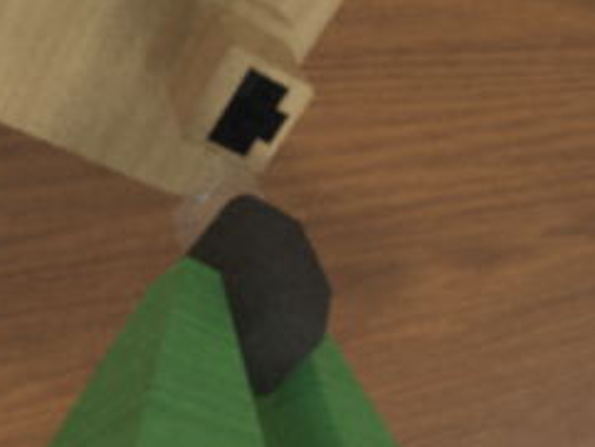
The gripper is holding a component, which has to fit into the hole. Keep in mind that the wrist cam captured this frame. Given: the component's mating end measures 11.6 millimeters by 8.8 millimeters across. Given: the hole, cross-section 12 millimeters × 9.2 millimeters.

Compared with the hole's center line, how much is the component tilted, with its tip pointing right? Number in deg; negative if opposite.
0.0
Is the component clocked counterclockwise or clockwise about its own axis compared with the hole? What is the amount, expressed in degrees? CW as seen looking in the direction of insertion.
clockwise, 5.7°
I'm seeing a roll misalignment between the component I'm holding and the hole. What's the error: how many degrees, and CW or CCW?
5.7° CW
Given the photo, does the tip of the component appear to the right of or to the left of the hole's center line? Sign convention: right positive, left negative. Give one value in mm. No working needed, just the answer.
-8.8
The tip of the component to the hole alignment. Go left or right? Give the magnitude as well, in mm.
right, 8.8 mm
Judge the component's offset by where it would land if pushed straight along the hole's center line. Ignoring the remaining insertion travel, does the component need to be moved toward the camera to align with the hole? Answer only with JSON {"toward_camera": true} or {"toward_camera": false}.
{"toward_camera": true}
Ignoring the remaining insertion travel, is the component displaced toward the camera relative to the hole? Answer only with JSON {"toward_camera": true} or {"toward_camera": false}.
{"toward_camera": false}
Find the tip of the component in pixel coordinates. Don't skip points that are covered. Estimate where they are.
(212, 194)
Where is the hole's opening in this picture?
(247, 114)
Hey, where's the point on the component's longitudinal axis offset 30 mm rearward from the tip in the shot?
(260, 329)
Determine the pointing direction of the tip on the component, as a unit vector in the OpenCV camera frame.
[-0.22, -0.69, 0.69]
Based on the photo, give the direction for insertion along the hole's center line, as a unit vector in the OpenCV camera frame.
[-0.22, -0.69, 0.69]
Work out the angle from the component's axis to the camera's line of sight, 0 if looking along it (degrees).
34.2°
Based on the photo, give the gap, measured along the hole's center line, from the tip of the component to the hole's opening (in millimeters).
3.7 mm
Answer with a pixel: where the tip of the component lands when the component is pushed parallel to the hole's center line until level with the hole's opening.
(208, 180)
